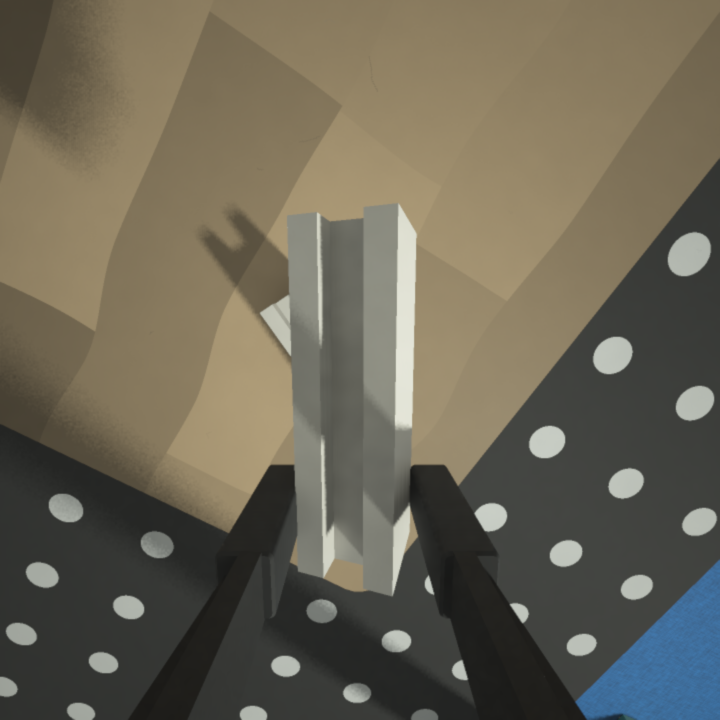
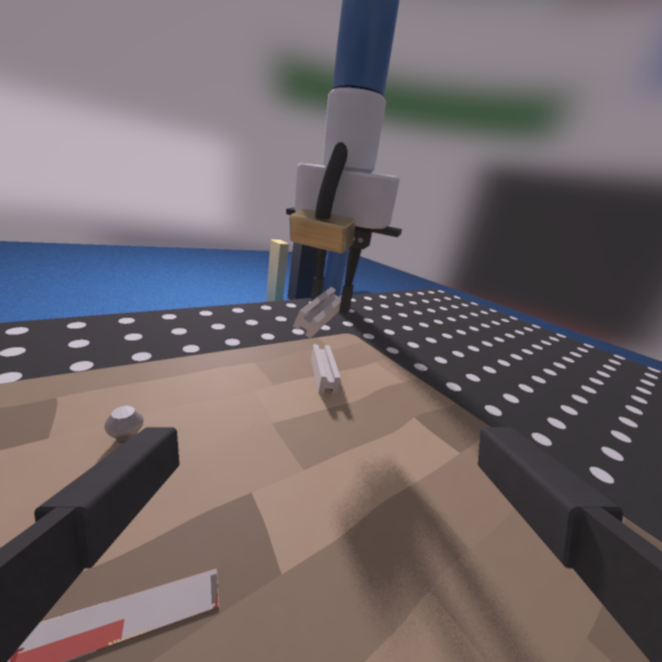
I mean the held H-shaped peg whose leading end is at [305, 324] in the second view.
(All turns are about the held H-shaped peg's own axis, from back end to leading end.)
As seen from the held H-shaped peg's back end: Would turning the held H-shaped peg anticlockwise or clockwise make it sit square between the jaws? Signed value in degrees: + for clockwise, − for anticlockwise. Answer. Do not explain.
18

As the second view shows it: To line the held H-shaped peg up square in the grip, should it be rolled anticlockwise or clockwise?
anticlockwise

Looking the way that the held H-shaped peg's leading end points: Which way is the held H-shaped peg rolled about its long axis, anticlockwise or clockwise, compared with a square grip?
anticlockwise

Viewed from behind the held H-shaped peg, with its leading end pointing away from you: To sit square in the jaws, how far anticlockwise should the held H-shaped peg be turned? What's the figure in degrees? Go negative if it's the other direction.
-18
